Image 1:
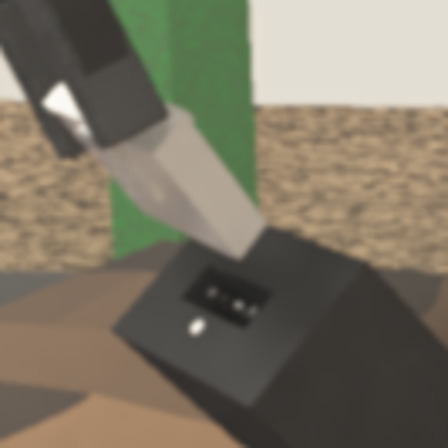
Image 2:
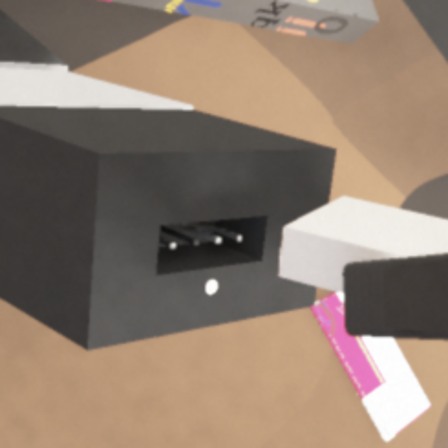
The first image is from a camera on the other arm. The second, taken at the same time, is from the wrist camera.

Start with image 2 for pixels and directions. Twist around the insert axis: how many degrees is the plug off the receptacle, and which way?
4°, counterclockwise

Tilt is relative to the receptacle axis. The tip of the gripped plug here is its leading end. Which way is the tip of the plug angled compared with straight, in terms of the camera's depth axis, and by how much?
Toward the camera, 19°

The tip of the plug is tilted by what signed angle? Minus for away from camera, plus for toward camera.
+19°

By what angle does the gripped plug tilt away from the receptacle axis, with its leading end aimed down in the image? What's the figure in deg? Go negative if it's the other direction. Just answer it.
6

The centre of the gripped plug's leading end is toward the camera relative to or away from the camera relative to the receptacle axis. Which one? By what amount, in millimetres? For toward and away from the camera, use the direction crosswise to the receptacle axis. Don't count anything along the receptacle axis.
away, 2.6 mm

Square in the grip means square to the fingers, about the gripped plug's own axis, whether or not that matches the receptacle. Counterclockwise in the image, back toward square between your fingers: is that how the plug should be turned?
No

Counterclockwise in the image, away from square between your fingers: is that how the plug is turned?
Yes

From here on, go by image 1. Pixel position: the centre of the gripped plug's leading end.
(205, 218)

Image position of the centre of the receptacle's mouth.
(226, 295)

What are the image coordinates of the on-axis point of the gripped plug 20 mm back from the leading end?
(144, 144)

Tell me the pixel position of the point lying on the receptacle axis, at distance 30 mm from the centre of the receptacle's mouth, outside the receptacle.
(98, 170)

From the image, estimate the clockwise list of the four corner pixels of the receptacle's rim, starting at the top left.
(209, 263), (275, 292), (244, 330), (179, 298)

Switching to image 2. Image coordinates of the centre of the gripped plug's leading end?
(311, 233)

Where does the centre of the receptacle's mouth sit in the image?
(214, 244)

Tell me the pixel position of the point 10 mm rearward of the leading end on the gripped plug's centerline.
(379, 250)

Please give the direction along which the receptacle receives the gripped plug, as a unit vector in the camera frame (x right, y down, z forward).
[-0.71, -0.32, 0.62]

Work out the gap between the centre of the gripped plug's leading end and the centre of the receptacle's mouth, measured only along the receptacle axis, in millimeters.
14.2 mm

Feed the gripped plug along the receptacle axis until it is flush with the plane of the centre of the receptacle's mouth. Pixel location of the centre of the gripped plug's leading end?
(241, 208)

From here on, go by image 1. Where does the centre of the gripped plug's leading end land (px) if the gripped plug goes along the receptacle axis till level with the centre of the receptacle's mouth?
(262, 276)
